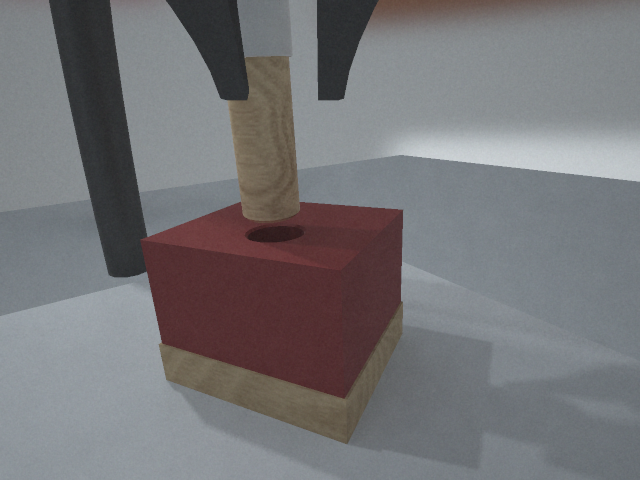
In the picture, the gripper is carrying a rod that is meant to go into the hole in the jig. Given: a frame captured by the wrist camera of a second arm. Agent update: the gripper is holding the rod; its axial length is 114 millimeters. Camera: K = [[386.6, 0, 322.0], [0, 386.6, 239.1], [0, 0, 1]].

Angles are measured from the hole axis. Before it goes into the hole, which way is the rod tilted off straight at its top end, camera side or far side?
Camera side
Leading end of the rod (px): (272, 214)
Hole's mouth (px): (275, 232)
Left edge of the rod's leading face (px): (247, 216)
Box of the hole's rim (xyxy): [247, 223, 303, 241]
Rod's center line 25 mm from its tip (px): (267, 168)
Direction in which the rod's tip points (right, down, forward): [0.05, 0.92, 0.40]
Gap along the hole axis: 10.1 mm
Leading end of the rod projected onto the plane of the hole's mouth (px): (273, 232)
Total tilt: 4.0°
